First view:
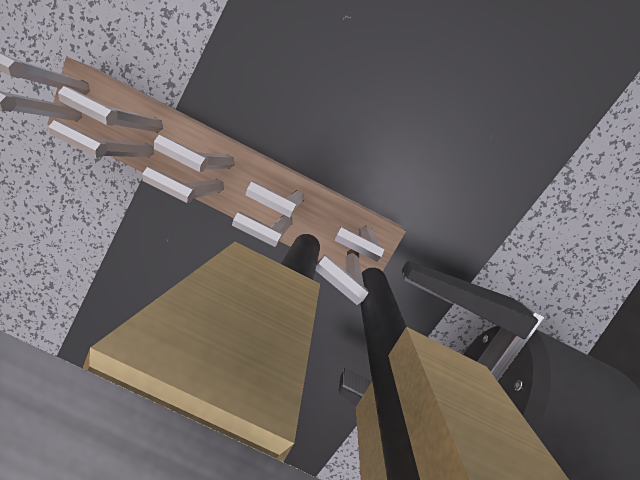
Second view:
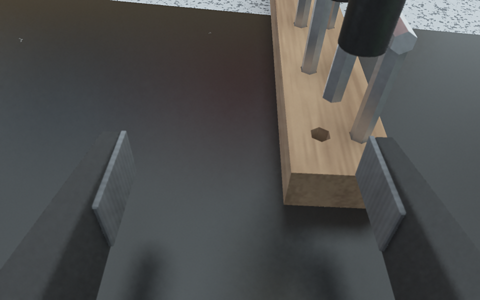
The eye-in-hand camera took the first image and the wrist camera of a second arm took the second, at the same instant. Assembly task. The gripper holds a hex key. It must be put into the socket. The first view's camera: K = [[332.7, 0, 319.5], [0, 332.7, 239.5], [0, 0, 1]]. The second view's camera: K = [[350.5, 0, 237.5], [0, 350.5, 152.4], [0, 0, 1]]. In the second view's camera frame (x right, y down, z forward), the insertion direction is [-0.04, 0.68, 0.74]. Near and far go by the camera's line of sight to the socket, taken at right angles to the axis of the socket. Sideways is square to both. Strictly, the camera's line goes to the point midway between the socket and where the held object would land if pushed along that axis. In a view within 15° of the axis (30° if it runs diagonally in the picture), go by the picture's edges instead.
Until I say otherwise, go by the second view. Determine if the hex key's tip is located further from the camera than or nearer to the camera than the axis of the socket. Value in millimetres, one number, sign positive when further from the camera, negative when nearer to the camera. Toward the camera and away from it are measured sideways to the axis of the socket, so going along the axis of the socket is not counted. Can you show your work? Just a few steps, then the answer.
The second view: tip at x=331, y=97, socket at x=320, y=134
The first view: tip at x=351, y=259, socket at x=353, y=254
Let g be the gap along the axis, d the offset away from the second view's camera, and s the offset to the right in the second view
s ≈ 0.2 mm
In the second view it looks 13.5 mm out along the axis: 0.74 g + 0.67 d = 13.5
In the first view it looks 2.4 mm out along the axis: 0.27 g - 0.78 d - 0.56 s = 2.4
Solving: g = 16.1 mm, d = 2.4 mm
Answer: 2.4
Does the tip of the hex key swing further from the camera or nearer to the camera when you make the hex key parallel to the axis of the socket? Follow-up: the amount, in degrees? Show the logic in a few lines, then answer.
Tip at x=331, y=97
10 mm back along its center line: x=339, y=73
If it were straight, that would be at x=338, y=73
The difference has a component of 0.7 px further from the camera
At about 1.69 px/mm, that's 0.7 / 1.69 = 0.4 mm
Its tail end leans asin(0.4 / 10) = 2° that way, so its tip points nearer to the camera
Answer: Further, 2°
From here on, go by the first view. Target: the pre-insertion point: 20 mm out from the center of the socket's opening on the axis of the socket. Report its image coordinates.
x=354, y=265
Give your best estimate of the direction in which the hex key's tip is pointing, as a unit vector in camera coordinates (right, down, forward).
[0.07, -0.18, 0.98]
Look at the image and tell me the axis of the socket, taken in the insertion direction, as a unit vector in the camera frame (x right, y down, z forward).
[0.06, -0.22, 0.97]
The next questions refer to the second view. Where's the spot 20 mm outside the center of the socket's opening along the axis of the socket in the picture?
x=332, y=92
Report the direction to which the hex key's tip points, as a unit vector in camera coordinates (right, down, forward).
[-0.07, 0.70, 0.71]
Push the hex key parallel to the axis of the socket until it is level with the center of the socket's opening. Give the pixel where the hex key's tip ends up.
x=322, y=130
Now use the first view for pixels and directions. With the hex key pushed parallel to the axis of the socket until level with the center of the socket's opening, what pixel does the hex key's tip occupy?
x=350, y=251
